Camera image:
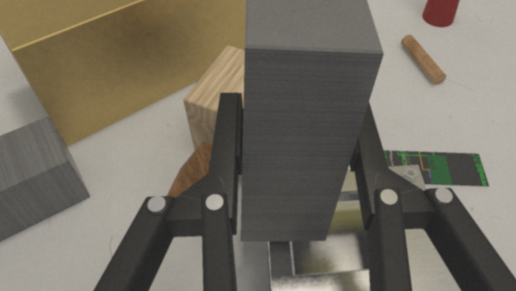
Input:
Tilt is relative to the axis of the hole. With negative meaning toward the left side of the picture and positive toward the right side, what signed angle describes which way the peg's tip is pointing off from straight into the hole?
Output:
-3.5°
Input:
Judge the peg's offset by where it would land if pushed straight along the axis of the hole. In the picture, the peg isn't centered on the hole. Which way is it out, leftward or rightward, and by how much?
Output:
Leftward, 22 mm
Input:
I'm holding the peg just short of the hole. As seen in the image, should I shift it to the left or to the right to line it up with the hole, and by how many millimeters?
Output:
To the right, 22 mm
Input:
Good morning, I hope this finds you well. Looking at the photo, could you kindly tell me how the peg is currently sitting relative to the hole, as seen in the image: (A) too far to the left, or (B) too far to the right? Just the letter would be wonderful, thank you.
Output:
A
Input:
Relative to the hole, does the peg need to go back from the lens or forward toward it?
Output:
Forward toward the lens, 6 mm.
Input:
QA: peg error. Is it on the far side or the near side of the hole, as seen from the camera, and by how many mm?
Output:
Far side, 6 mm
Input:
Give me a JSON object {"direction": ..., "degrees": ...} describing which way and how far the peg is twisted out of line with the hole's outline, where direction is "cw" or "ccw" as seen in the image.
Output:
{"direction": "cw", "degrees": 2.3}
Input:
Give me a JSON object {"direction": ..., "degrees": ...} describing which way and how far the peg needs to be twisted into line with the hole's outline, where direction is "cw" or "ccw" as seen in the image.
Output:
{"direction": "ccw", "degrees": 2.3}
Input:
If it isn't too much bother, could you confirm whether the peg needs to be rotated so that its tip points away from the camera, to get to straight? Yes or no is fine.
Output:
Yes
